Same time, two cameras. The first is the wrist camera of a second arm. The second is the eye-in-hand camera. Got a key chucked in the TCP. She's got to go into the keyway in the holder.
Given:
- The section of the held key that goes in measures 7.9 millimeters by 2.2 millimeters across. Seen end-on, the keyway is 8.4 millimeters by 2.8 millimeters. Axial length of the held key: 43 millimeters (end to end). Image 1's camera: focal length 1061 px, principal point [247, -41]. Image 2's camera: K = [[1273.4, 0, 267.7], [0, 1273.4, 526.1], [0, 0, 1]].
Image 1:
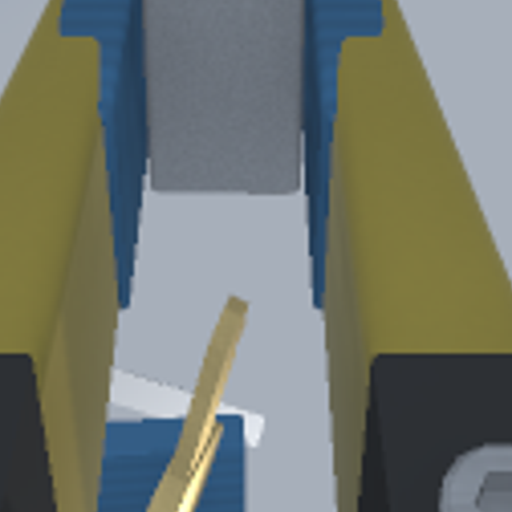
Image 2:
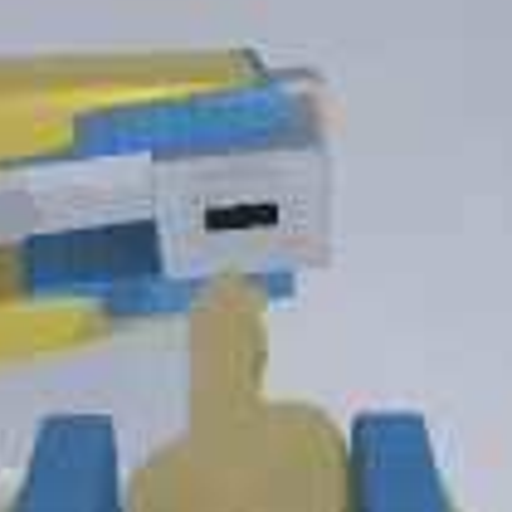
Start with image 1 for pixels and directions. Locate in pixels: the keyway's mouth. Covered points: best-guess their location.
[227, 138]

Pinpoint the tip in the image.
[236, 305]

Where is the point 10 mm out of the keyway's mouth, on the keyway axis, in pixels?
[228, 218]

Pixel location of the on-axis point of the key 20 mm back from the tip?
[195, 436]

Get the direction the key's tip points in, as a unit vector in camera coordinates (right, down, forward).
[0.24, -0.89, -0.38]

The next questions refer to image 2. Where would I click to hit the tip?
[229, 278]

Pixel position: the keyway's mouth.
[241, 217]

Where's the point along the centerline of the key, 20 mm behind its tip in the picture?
[231, 410]

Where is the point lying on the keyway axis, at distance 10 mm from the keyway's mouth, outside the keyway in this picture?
[240, 248]

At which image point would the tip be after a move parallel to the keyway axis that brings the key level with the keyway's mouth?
[231, 210]

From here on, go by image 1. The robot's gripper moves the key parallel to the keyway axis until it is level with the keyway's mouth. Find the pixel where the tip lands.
[236, 144]

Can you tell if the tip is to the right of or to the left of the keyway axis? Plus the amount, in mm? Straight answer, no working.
1 mm right

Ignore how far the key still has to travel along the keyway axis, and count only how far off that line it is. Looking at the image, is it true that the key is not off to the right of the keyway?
No

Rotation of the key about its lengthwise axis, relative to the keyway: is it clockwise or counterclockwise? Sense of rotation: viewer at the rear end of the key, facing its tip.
counterclockwise

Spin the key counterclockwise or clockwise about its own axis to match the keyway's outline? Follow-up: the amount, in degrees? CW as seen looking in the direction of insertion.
19 deg clockwise

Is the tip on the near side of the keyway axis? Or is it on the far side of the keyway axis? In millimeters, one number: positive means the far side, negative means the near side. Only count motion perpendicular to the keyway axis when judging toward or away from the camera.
-1

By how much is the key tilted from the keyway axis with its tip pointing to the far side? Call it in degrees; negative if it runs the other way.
0

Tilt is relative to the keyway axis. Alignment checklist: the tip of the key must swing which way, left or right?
left

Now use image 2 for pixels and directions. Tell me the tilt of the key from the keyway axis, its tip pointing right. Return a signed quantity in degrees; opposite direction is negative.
-2

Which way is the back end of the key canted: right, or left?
It's canted right.
